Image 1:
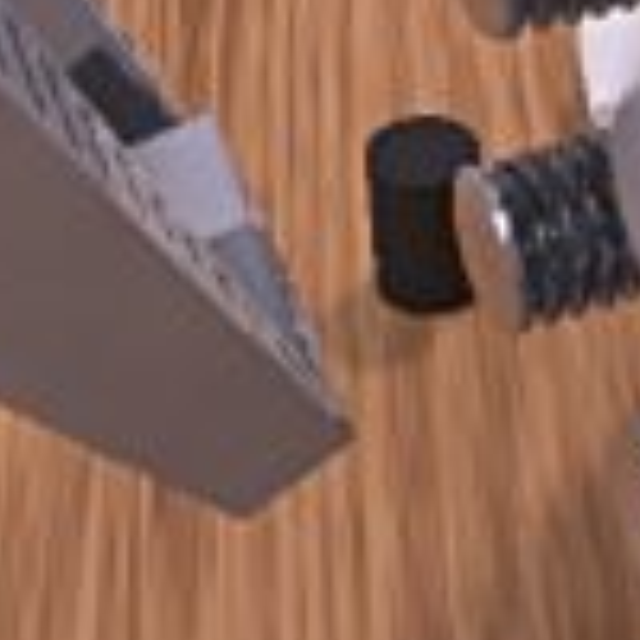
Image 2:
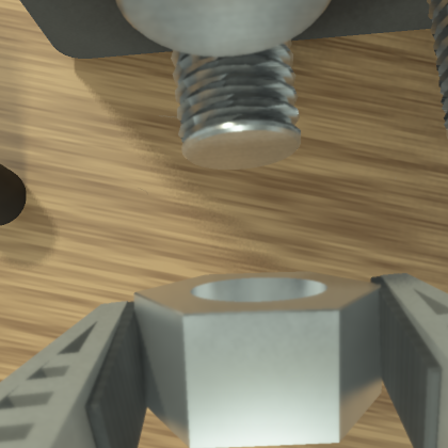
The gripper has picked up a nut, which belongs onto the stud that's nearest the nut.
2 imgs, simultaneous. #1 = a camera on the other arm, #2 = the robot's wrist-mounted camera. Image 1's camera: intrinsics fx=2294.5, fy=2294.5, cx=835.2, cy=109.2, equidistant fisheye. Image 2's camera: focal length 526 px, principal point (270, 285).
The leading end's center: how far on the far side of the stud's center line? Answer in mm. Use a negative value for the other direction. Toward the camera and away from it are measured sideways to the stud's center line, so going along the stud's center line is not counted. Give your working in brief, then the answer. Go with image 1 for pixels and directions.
Image 1: leading end at (282, 274), stud at (483, 253)
Image 2: leading end at (259, 288), stud at (242, 151)
Let g be the gap along the axis, d the offset away from image 1's camera, and s the offset downward in image 1
s ≈ -4.1 mm
In image 1 it looks 25.1 mm out along the axis: 0.97 g + 0.26 d = 25.1
In image 2 it looks 0.5 mm across the axis (right is positive): -0.76 d + 0.65 s = 0.5
Solving: g = 27.0 mm, d = -4.2 mm
Final answer: -4.2

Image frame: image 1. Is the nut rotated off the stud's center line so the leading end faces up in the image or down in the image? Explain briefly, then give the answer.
Leading end at (282, 274)
10 mm back along its center line: (209, 306)
If it were straight, that would be at (206, 294)
The difference has a component of 11.7 px down in the image
At about 8.05 px/mm, that's 11.7 / 8.05 = 1.5 mm
Its back end leans asin(1.5 / 10) = 9° that way, so its leading end points up in the image
Final answer: Up

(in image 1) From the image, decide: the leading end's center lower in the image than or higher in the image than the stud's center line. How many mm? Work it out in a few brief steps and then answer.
Leading end at (282, 274), stud at (483, 253)
Gap along the axis ≈ 27.1 mm
Pushed straight on, it lands at (483, 220)
Its miss has a component of 32.0 px up in the image
Scale that way ≈ 7.75 px/mm
Offset = 32.0 / 7.75 = 4.1 mm
Final answer: 4.1 mm higher

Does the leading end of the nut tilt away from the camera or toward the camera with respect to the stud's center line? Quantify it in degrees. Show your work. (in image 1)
If it were straight, the nut would be seen about 80° from end-on
It's seen about 93° from end-on
Its back end leans 93 - 80 = 13° away from the camera, so its leading end points toward the camera
Final answer: 13° toward
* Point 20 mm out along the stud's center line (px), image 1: (338, 293)
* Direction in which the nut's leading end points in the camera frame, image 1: [0.90, -0.39, 0.20]
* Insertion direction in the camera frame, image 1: [0.88, -0.24, 0.41]
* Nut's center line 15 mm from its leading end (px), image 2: (261, 368)
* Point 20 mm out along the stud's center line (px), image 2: (252, 253)
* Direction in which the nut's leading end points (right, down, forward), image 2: [-0.03, -0.99, -0.17]
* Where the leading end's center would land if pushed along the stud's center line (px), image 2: (243, 140)

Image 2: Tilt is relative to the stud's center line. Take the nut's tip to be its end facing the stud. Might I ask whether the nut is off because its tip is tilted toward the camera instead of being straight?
Yes

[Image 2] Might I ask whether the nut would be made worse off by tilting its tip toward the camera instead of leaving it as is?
Yes
